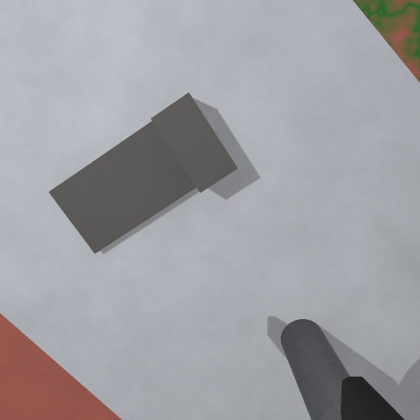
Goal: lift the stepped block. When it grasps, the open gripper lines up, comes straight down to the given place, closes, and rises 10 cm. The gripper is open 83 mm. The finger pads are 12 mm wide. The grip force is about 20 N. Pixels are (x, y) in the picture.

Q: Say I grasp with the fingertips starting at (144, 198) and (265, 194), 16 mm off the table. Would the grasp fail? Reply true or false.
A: true
